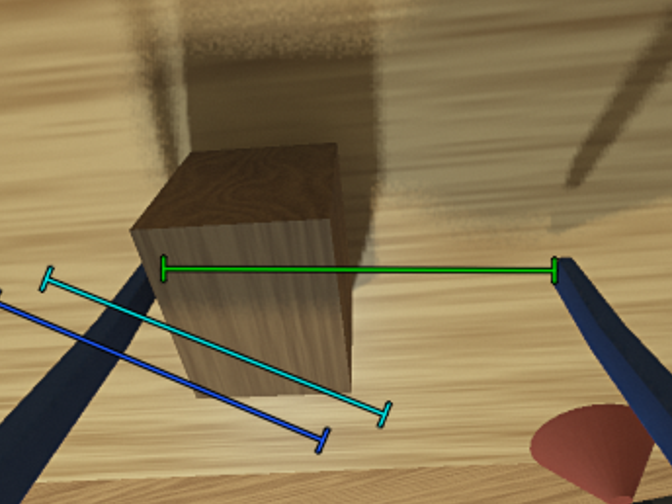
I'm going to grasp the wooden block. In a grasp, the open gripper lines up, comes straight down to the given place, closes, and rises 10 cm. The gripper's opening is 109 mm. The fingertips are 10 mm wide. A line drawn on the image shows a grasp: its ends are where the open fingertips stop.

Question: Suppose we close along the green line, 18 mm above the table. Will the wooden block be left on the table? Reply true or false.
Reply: false
